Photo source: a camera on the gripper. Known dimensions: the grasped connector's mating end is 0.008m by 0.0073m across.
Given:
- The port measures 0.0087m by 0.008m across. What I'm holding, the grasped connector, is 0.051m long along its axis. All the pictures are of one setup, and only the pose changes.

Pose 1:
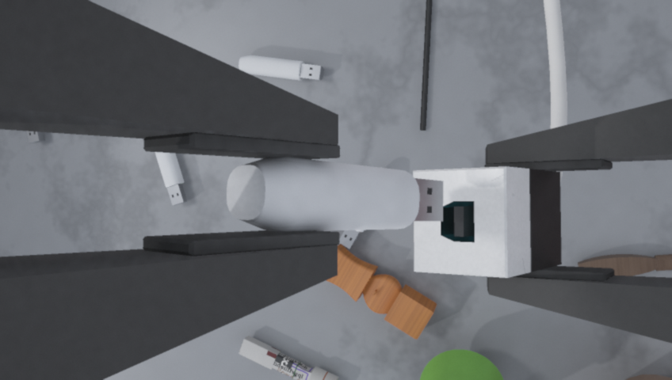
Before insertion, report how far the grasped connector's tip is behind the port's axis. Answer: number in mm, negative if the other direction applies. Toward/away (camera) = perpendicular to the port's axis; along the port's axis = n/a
+1.5
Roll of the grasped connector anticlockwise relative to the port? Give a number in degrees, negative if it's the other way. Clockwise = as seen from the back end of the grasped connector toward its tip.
-1
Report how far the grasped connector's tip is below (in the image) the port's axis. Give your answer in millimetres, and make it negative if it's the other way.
-4.5
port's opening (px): (457, 221)

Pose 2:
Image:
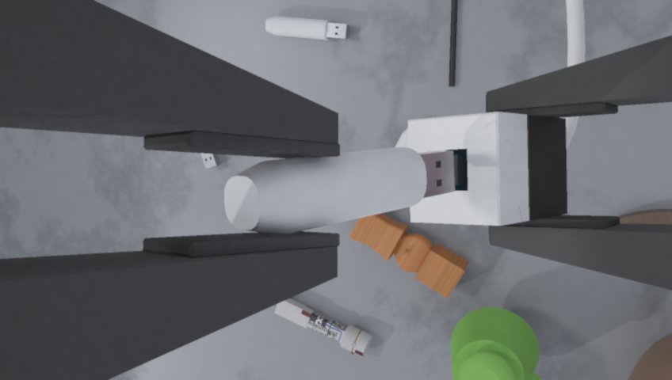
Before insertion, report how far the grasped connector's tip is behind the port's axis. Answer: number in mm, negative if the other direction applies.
-1.5
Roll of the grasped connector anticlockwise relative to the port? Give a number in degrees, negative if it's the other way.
-1
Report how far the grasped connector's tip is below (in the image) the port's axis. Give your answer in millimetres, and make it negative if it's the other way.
+0.1
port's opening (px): (450, 170)

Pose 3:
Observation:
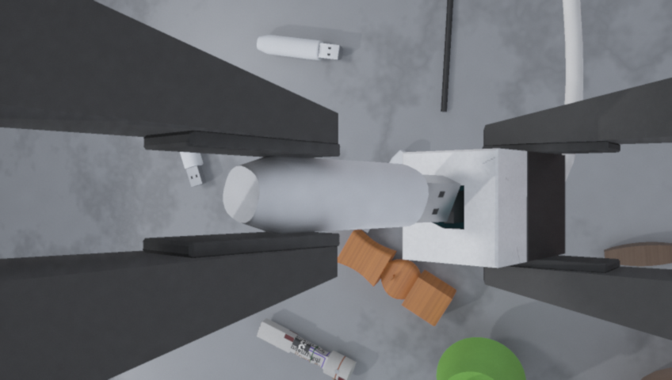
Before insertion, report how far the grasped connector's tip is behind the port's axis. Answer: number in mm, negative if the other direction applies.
+1.0
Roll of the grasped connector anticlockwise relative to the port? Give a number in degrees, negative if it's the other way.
-23
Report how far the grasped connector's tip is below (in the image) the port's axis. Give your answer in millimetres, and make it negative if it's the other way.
-2.3
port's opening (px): (446, 207)

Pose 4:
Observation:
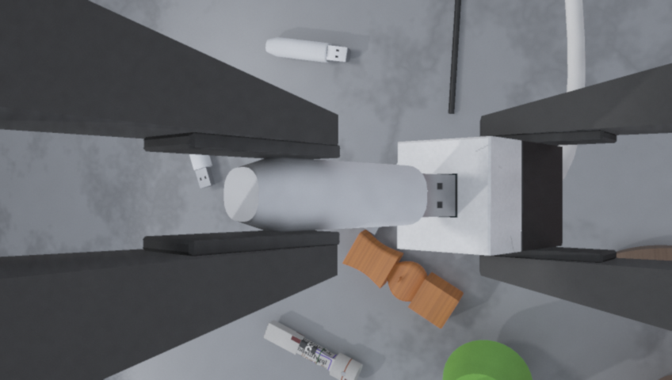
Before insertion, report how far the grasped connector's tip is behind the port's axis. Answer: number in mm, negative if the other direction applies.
0.0
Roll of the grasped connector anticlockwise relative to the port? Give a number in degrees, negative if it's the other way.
0
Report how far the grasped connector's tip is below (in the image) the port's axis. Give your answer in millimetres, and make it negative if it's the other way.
0.0
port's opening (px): (440, 195)

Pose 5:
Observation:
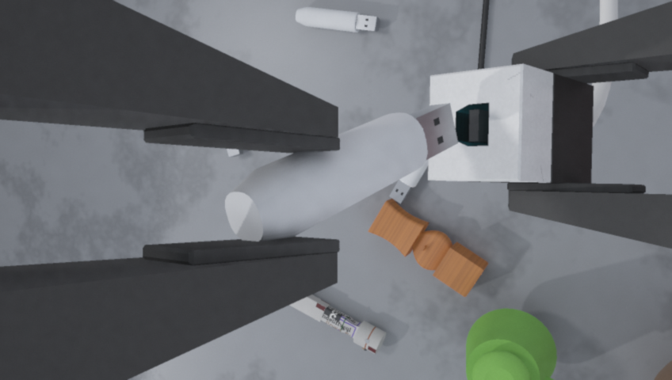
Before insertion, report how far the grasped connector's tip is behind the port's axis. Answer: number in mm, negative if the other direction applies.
+1.8
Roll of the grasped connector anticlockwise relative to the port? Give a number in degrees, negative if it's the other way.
+1
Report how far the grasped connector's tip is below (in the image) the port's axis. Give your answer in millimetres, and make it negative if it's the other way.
+0.8
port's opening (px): (471, 125)

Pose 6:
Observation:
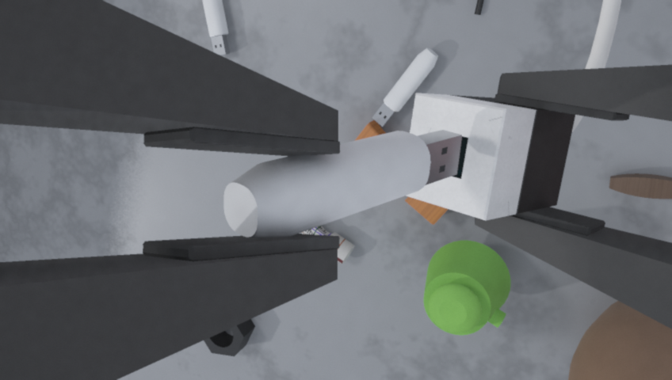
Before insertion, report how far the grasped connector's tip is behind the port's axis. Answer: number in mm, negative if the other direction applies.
-3.3
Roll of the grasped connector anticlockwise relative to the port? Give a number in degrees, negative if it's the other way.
-3
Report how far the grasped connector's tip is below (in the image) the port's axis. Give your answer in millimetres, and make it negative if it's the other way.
-0.9
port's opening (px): (448, 154)

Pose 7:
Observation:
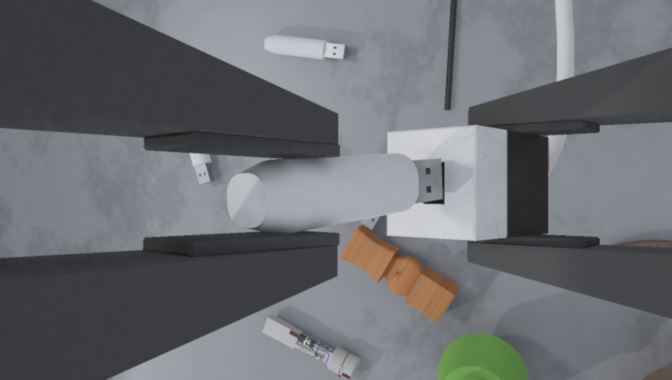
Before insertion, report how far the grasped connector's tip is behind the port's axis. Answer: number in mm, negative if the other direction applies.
-1.1
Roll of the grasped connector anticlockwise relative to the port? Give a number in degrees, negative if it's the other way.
0
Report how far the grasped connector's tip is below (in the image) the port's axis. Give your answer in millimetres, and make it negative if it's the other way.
-0.9
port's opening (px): (428, 183)

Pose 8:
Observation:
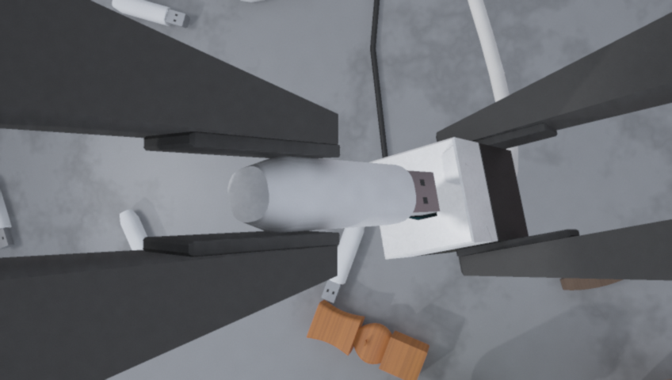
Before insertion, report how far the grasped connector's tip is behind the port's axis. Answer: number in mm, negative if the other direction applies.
-4.9
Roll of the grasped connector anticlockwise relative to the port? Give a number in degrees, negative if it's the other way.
-2
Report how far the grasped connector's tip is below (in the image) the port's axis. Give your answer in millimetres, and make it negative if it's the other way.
-1.1
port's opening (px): (417, 200)
